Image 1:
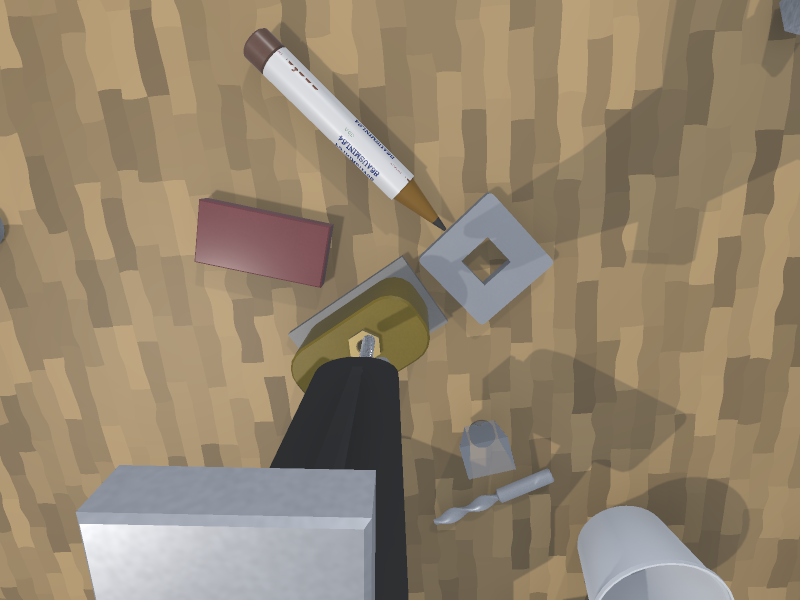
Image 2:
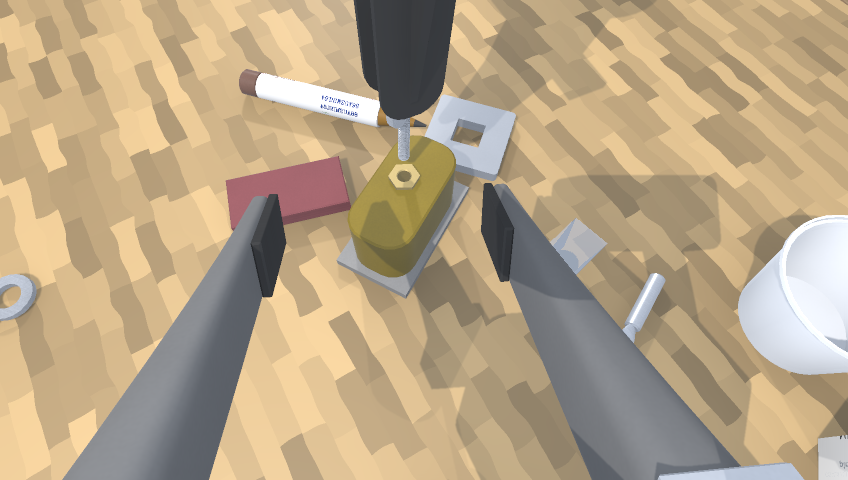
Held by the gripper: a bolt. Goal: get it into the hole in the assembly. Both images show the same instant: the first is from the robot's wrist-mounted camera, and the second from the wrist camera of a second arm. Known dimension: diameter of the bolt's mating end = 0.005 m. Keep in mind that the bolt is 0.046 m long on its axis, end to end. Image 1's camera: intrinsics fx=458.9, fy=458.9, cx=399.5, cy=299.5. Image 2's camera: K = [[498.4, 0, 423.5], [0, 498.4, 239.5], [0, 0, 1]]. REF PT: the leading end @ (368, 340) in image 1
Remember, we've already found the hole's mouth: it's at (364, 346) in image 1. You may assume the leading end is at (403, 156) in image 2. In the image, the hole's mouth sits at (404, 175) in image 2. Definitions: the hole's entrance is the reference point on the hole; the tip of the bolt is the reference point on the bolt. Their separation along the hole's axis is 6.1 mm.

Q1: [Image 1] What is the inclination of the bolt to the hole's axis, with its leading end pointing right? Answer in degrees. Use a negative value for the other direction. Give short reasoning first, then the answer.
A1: Leading end at (368, 340)
10 mm back along its center line: (367, 350)
If it were straight, that would be at (366, 350)
The difference has a component of 0.9 px right
At about 2.73 px/mm, that's 0.9 / 2.73 = 0.3 mm
Its rear end leans asin(0.3 / 10) = 2° that way, so its leading end points left
Final answer: -2
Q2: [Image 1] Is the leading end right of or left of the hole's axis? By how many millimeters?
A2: 1.0 mm right
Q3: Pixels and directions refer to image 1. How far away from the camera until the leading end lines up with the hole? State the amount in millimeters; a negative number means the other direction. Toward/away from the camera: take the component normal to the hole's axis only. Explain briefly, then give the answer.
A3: Image 1: leading end at (368, 340), hole at (364, 346)
Image 2: leading end at (403, 156), hole at (404, 175)
Let g be the gap along the axis, d the offset away from image 1's camera, and s the offset to the right in image 1
s ≈ 1.0 mm
In image 1 it looks -2.9 mm out along the axis: 0.4 g + 0.92 d - 0.01 s = -2.9
In image 2 it looks 8.2 mm out along the axis: 0.56 g - 0.82 d + 0.12 s = 8.2
Solving: g = 6.0 mm, d = -5.8 mm
Final answer: 5.8
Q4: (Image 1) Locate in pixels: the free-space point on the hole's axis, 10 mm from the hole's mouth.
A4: (361, 356)
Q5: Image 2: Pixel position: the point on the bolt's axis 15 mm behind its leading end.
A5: (403, 134)
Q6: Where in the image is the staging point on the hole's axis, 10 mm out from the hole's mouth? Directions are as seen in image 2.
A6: (403, 162)
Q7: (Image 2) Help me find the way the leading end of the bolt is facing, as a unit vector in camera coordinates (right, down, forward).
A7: [-0.04, 0.45, 0.89]
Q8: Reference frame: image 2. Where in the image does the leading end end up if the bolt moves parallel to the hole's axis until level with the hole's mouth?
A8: (404, 164)
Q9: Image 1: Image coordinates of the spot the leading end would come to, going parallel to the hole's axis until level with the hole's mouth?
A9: (370, 334)
